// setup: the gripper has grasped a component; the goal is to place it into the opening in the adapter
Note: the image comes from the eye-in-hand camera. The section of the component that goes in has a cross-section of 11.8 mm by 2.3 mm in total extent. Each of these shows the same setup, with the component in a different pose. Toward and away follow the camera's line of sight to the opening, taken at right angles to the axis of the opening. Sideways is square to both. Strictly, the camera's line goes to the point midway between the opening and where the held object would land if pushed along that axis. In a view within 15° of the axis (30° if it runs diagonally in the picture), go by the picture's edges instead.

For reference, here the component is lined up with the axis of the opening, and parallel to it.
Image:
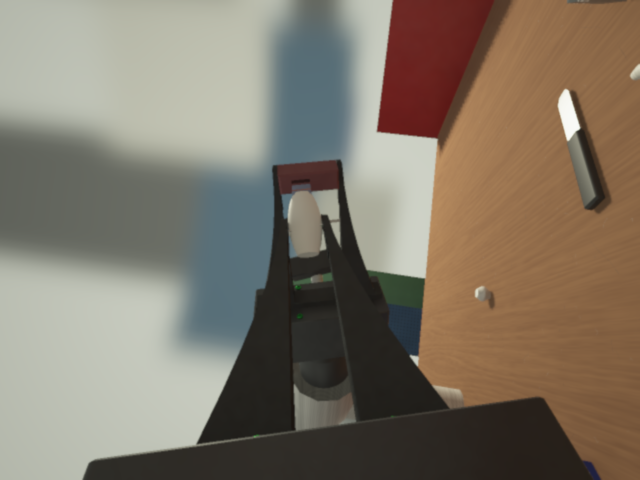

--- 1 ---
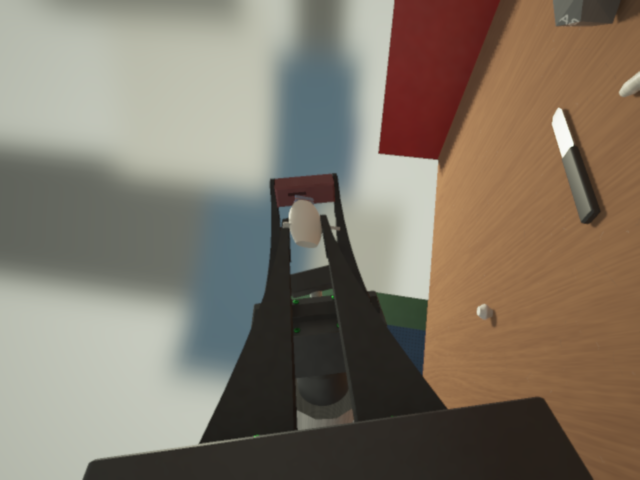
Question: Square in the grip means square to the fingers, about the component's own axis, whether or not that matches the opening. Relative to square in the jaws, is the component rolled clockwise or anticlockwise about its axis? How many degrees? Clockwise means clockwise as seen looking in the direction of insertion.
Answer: 16° clockwise
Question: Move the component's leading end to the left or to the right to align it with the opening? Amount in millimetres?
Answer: 4 mm left
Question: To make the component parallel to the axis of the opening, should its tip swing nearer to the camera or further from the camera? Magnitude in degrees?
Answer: 9° nearer
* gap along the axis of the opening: 7 mm

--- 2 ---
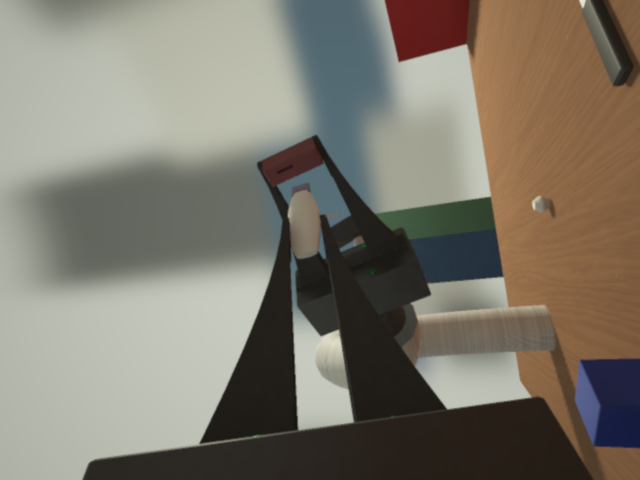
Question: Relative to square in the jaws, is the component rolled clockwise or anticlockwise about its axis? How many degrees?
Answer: 13° anticlockwise
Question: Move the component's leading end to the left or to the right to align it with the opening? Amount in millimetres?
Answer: 9 mm left
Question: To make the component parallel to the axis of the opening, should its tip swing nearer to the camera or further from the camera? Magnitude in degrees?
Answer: 5° nearer
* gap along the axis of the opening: 21 mm

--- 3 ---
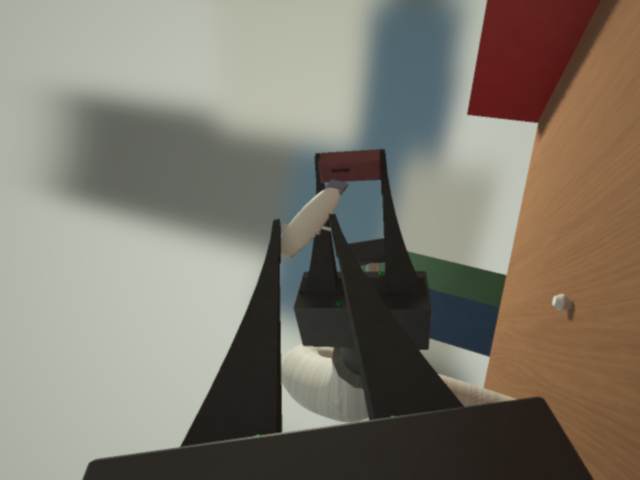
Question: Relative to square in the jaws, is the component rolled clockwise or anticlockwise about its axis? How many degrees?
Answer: 4° anticlockwise
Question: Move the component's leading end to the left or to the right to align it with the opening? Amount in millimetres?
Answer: 1 mm left
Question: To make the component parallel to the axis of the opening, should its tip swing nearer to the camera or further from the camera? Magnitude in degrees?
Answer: 7° further
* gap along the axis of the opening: 13 mm

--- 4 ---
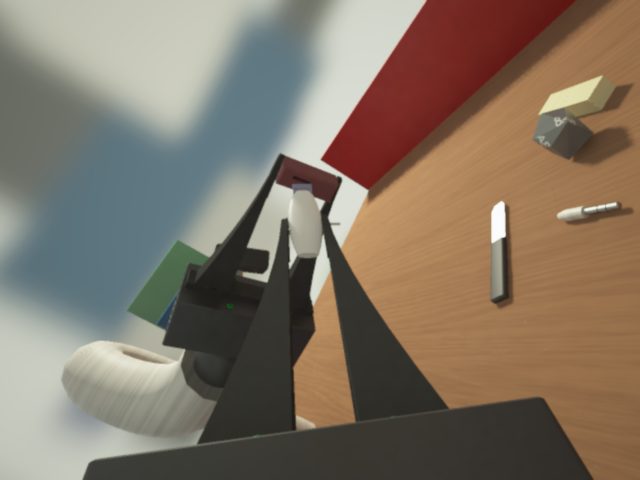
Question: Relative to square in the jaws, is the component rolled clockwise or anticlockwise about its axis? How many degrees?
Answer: 7° clockwise
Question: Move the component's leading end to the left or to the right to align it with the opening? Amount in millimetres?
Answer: 0 mm
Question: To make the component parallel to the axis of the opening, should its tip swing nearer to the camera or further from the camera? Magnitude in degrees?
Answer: 1° further
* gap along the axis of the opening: 7 mm

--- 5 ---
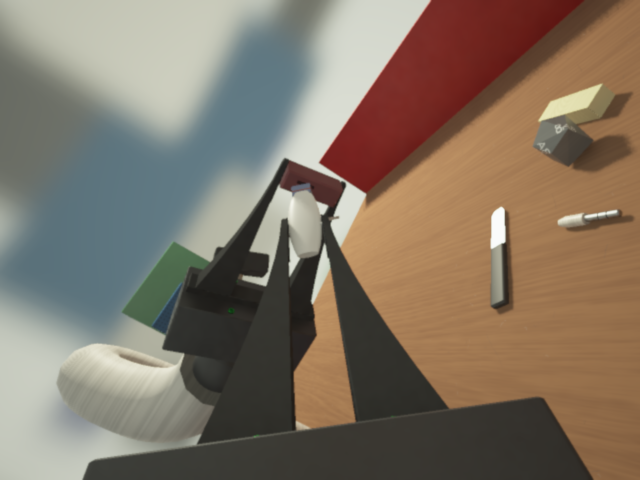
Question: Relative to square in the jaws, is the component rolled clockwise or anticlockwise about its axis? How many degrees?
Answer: 7° anticlockwise
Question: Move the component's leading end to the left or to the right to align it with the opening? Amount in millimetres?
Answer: 3 mm right
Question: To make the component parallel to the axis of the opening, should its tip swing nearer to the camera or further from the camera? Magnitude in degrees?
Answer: 0°
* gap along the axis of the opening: 4 mm

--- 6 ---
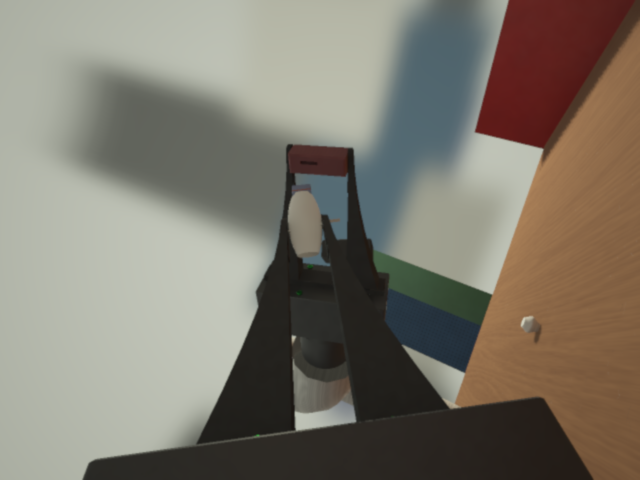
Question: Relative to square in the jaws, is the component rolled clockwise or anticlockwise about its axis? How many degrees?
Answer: 1° anticlockwise
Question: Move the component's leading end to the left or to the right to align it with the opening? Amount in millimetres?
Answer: 3 mm left
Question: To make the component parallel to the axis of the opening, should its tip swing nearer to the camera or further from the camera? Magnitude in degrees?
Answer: 10° nearer
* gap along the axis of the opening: 21 mm

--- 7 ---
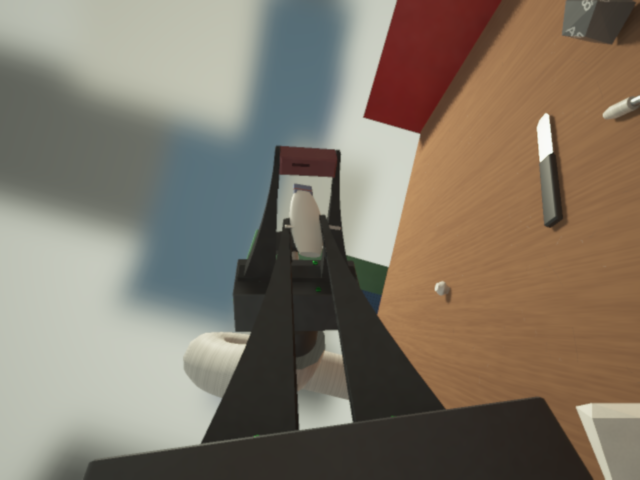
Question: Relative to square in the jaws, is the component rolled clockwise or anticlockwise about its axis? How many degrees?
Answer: 16° clockwise
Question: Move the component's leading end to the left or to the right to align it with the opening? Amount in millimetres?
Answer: 0 mm
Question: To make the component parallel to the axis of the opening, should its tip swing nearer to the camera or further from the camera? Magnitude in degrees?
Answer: 4° nearer
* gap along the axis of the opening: 26 mm
